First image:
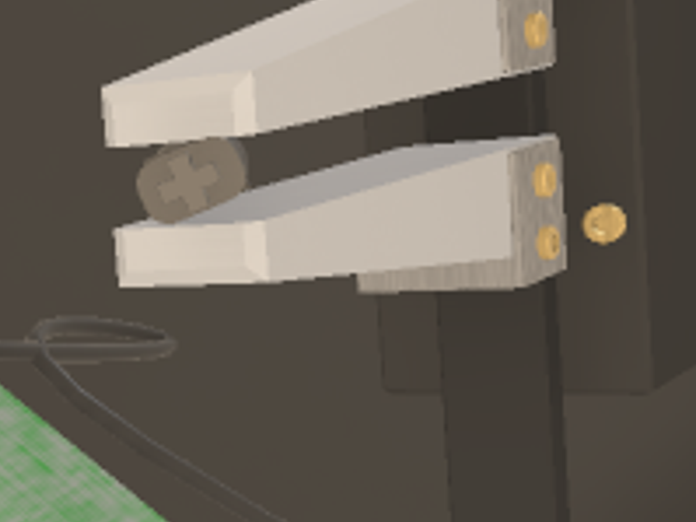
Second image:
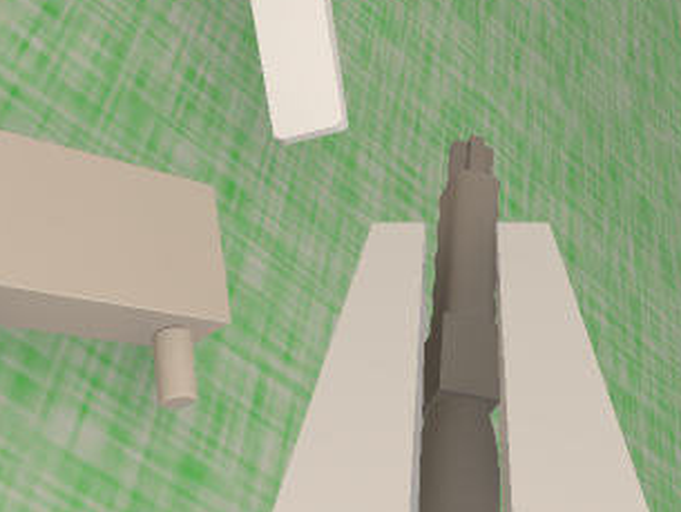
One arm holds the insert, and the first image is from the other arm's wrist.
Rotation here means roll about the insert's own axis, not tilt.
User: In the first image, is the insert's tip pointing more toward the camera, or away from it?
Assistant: toward

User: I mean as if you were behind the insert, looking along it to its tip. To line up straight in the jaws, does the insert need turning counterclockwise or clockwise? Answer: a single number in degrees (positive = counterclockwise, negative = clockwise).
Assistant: 18

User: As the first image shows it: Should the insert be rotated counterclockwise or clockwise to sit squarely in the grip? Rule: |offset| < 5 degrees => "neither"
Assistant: clockwise

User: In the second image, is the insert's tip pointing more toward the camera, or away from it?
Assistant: away

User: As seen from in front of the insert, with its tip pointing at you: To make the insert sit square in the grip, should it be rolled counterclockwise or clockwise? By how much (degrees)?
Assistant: 18 degrees clockwise

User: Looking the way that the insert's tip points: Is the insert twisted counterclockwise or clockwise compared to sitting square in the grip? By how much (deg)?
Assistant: 18 degrees clockwise
